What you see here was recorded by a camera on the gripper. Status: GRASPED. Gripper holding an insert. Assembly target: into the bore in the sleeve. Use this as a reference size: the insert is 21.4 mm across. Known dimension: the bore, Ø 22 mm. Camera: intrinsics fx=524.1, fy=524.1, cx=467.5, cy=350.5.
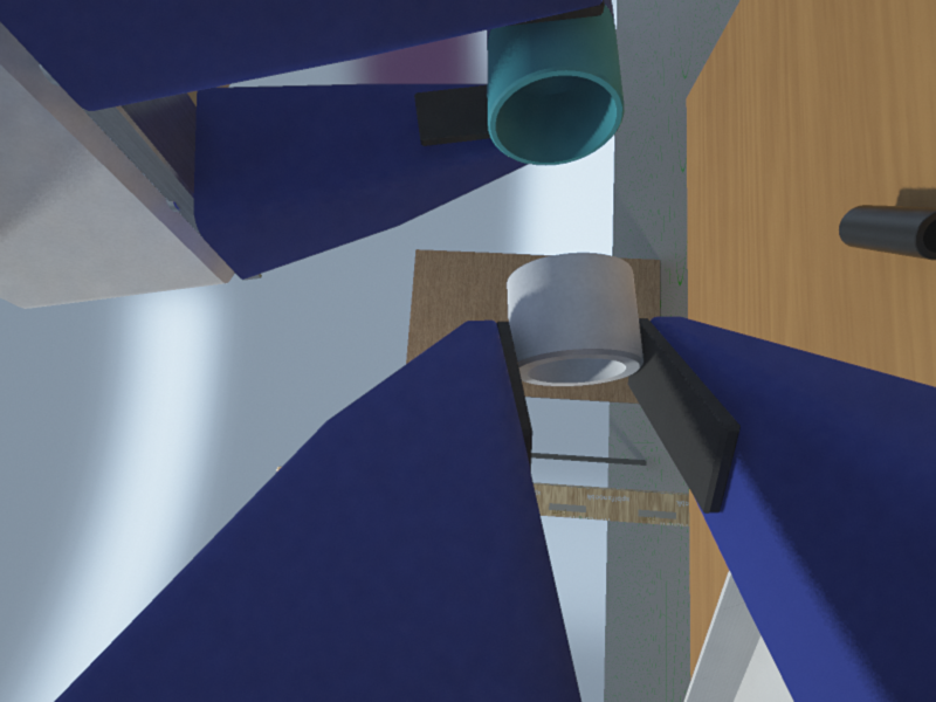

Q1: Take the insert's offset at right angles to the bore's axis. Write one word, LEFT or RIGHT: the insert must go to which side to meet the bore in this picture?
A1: LEFT

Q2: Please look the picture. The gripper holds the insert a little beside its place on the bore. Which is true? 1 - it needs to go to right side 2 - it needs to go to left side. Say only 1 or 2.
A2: 2

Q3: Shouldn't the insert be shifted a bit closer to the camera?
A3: Yes

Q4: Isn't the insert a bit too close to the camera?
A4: No
